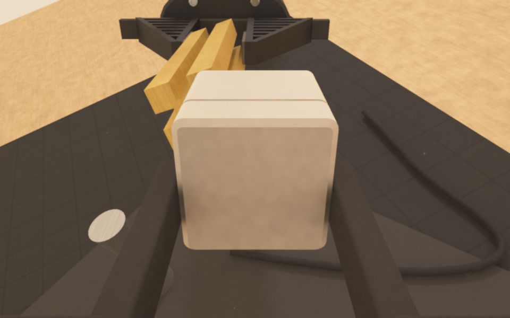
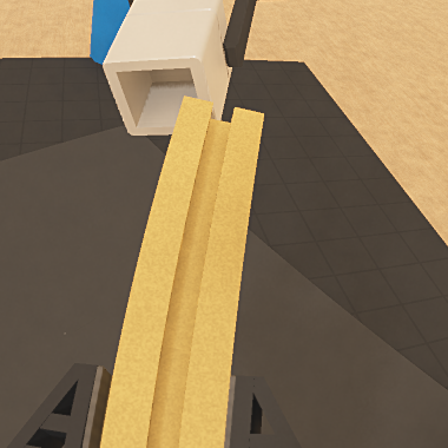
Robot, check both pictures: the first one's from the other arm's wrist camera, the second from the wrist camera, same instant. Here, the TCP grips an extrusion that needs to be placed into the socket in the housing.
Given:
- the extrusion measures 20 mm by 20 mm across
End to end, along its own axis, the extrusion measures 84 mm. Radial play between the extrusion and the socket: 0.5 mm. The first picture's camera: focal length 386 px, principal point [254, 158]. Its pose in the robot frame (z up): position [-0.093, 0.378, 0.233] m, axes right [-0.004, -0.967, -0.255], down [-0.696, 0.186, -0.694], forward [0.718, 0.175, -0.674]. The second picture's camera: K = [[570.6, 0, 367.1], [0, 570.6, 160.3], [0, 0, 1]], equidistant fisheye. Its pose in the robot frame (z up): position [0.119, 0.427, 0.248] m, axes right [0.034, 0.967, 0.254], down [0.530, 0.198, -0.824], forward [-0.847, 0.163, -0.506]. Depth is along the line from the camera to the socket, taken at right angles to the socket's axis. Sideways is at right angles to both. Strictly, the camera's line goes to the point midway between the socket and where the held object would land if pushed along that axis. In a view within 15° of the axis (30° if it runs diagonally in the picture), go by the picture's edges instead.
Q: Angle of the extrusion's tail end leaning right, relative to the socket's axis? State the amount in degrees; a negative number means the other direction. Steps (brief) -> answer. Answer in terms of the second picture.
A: Tip at [218, 132]
50 mm back along its center line: [182, 311]
If it were straight, that would be at [186, 312]
The difference has a component of 3.7 px left
At about 4.95 px/mm, that's 3.7 / 4.95 = 0.7 mm
Its tail end leans asin(0.7 / 50) = 1° that way, so its tip points right
Answer: -1
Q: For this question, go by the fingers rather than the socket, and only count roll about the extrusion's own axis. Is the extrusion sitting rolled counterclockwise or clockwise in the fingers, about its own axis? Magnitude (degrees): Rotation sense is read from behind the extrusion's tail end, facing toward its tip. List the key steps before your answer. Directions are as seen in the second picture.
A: Across its tip, its midline runs from [180, 124] to [256, 141]
Square in the fingers, that would run from [180, 133] to [256, 132]
So it's rolled about 19° clockwise
Answer: 19 deg clockwise
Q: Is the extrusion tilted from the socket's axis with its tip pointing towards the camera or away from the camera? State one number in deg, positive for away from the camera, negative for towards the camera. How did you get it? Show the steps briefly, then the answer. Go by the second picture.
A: Tip at [218, 132]
50 mm back along its center line: [182, 311]
If it were straight, that would be at [186, 312]
The difference has a component of 0.9 px towards the camera
At about 2.1 px/mm, that's 0.9 / 2.1 = 0.4 mm
Its tail end leans asin(0.4 / 50) = 0° that way
Answer: 0
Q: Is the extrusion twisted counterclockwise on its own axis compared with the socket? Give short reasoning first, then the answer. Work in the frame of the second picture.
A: Across its tip, its midline runs from [180, 124] to [256, 141]
Matched to the socket, that would run from [180, 133] to [256, 132]
So it's rolled about 19° clockwise
Answer: no
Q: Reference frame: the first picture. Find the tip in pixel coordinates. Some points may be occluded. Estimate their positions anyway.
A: [191, 111]
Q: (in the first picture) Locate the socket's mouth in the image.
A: [255, 125]
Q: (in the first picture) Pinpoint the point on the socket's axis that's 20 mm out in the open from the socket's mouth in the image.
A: [255, 99]
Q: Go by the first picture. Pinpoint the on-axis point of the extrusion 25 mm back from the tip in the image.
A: [203, 84]
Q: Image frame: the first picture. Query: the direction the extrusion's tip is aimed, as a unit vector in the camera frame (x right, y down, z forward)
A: [-0.01, 0.48, -0.88]
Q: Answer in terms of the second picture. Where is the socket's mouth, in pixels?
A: [161, 99]
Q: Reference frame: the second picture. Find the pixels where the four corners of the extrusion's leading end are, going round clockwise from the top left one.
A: [184, 95], [264, 113], [249, 166], [176, 150]
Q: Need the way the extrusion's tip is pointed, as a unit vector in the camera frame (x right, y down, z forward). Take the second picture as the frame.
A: [-0.02, -0.74, 0.67]
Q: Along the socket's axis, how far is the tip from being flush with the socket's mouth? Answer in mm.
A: 12.2 mm
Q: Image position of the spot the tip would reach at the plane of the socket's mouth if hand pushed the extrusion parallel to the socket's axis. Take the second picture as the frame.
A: [225, 100]
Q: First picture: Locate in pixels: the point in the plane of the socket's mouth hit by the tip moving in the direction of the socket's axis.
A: [184, 128]
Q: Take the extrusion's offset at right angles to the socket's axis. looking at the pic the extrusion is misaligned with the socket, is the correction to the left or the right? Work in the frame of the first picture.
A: to the right
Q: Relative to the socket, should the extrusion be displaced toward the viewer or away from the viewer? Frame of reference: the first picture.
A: Toward the viewer
